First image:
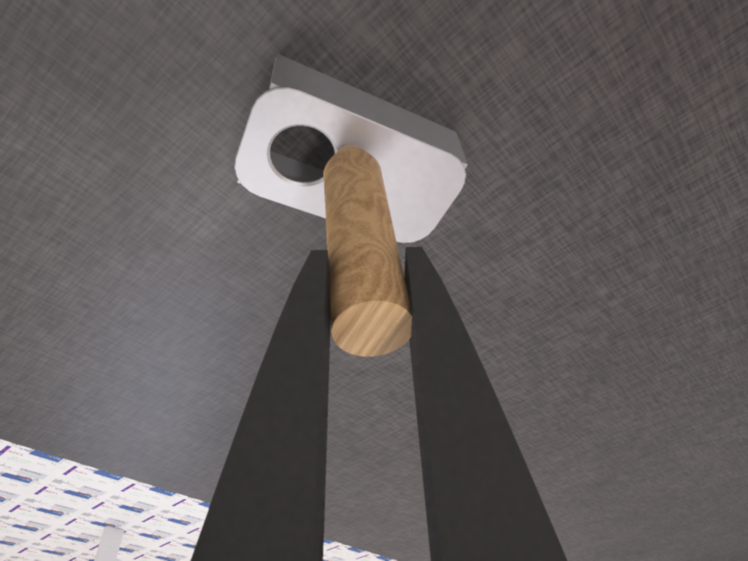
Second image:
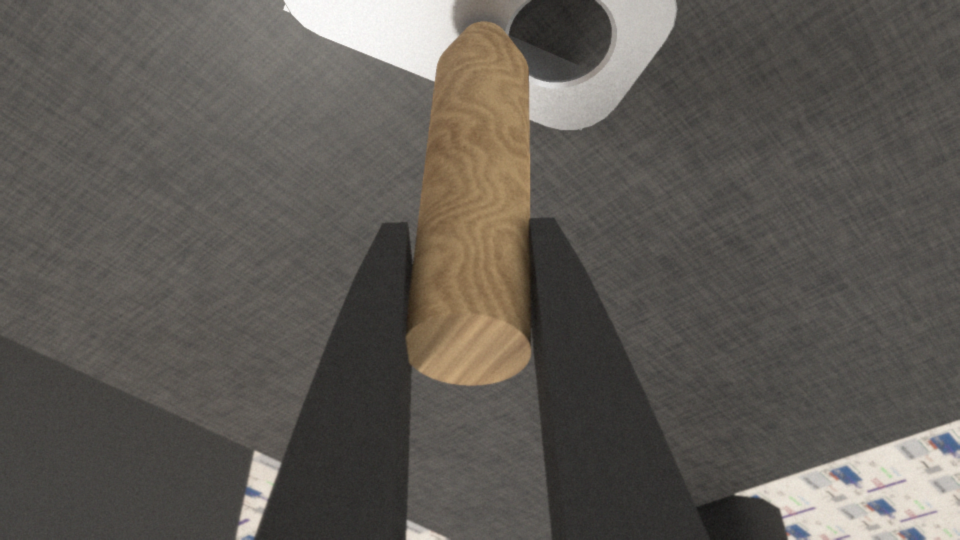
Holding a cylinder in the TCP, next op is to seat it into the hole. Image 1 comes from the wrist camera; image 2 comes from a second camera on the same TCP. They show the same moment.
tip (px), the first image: (350, 158)
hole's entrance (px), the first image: (302, 156)
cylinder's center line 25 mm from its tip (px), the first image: (355, 195)
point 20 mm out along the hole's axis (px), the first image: (300, 187)
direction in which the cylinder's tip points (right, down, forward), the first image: [-0.10, -0.68, 0.73]
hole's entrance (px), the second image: (560, 40)
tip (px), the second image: (484, 42)
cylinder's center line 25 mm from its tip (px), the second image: (480, 111)
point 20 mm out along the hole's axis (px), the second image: (566, 91)
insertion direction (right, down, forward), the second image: [0.00, -0.74, 0.67]
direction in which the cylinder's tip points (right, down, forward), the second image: [0.04, -0.77, 0.64]
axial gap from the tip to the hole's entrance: 2 mm
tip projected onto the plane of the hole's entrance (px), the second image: (484, 39)
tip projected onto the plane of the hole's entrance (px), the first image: (350, 156)

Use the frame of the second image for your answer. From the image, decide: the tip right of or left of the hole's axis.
left

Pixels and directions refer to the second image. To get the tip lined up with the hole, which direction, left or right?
right

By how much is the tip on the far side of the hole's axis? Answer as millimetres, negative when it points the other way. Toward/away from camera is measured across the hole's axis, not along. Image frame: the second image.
-2

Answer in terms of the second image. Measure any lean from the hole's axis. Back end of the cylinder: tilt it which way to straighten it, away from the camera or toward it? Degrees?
Toward the camera, 2°

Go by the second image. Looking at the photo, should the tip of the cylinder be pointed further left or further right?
It should be pointed further left.

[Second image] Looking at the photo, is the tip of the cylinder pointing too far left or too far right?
It's pointing too far right.

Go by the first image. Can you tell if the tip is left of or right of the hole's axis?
right
